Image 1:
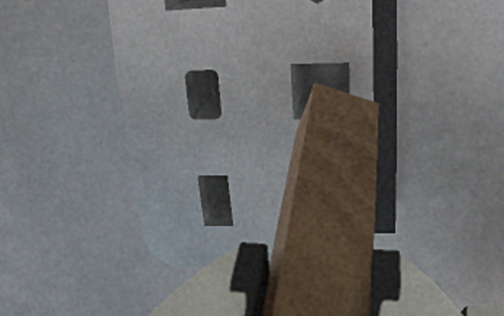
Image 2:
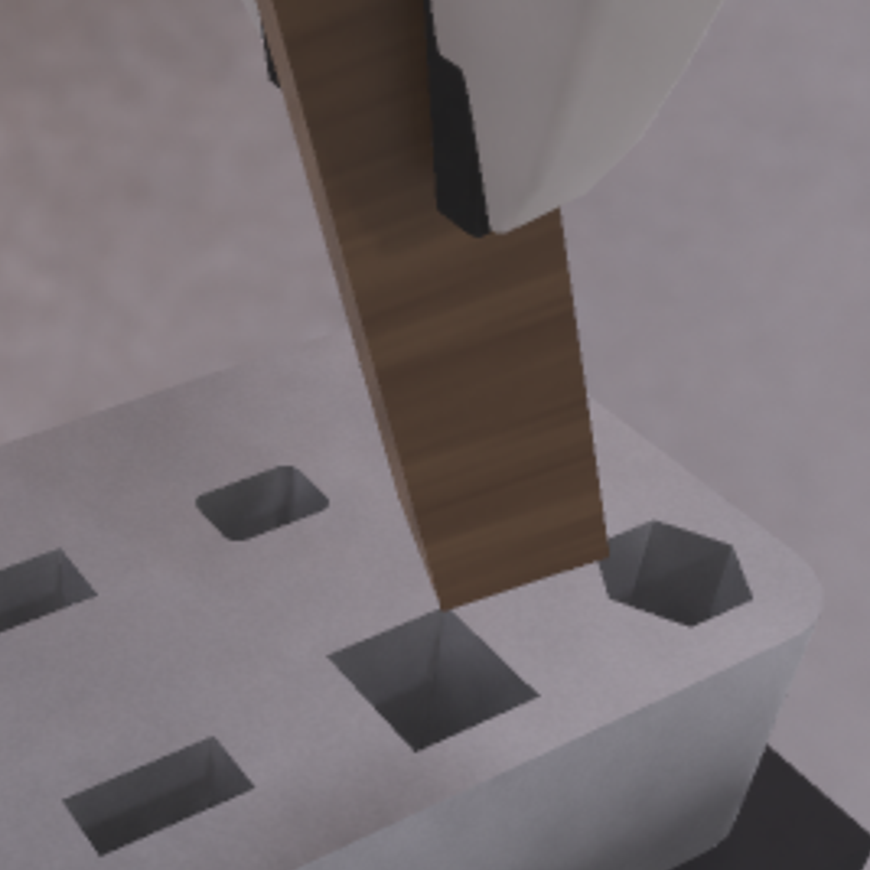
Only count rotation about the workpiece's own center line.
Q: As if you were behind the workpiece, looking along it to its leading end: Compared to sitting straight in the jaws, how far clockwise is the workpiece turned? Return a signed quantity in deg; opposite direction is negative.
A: 18
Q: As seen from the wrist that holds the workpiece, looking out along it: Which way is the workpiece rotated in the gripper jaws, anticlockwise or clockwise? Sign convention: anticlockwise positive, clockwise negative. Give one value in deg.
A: -18
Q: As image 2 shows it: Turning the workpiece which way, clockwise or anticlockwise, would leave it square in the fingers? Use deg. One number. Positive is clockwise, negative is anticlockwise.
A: -18
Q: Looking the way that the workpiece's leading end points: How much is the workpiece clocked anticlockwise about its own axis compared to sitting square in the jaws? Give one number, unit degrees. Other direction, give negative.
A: -18
